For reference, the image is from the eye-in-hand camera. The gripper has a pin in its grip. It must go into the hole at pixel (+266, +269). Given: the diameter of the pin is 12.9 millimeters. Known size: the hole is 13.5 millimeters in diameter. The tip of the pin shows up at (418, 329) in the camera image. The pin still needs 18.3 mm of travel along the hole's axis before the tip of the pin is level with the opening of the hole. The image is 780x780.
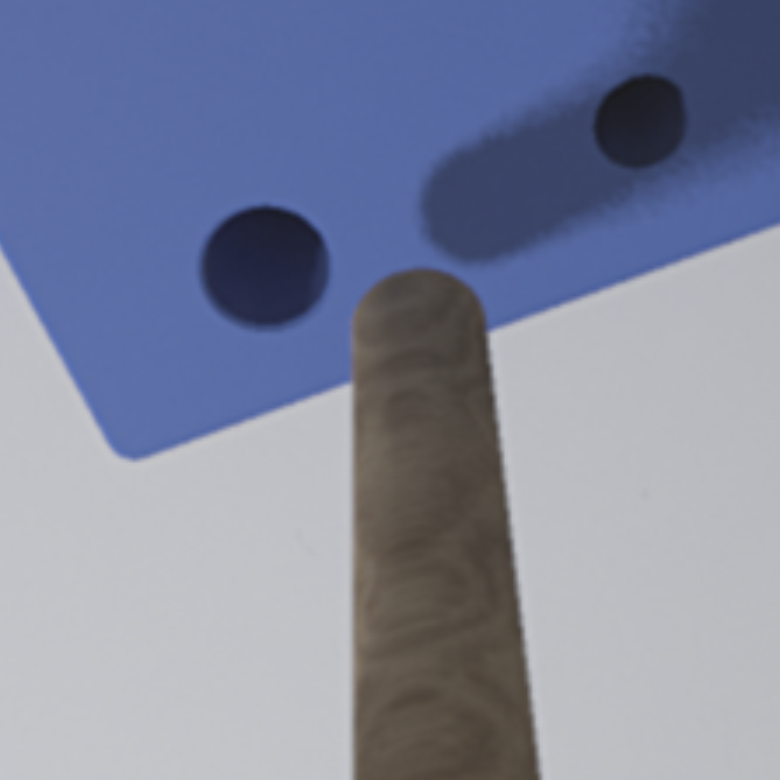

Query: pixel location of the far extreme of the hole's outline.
(271, 327)
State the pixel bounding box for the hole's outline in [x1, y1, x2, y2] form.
[202, 207, 331, 327]
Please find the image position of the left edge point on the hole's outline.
(202, 272)
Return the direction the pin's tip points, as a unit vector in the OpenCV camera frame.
[0.03, -0.67, 0.74]
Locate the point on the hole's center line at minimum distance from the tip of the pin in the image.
(264, 349)
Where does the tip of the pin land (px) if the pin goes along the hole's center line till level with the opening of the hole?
(408, 250)
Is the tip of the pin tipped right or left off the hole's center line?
right
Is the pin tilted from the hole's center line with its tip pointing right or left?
right
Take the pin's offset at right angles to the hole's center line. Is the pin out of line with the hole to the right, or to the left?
right
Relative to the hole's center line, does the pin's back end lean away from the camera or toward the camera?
away
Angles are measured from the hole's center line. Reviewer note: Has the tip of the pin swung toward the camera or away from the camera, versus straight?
The tip has swung 4° toward the camera.
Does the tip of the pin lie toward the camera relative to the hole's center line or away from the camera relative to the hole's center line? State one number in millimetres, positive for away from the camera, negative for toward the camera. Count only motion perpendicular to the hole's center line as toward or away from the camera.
-1
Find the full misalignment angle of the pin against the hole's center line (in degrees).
5°
